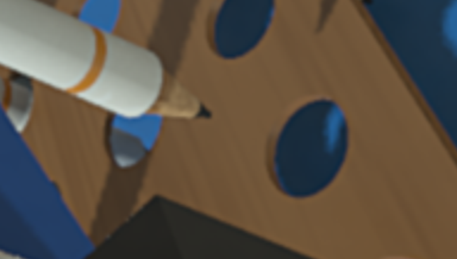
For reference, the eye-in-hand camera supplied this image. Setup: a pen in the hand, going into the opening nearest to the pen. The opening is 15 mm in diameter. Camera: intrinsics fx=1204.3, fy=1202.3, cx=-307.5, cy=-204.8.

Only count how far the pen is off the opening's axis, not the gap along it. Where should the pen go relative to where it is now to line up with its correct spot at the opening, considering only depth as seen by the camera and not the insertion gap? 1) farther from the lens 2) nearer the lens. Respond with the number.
2
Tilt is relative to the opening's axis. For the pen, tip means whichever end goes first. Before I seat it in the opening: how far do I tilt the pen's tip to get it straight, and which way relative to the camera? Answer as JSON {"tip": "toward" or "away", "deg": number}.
{"tip": "toward", "deg": 4}
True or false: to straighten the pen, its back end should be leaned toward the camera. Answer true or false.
false
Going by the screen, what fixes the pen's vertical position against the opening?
Bring it higher
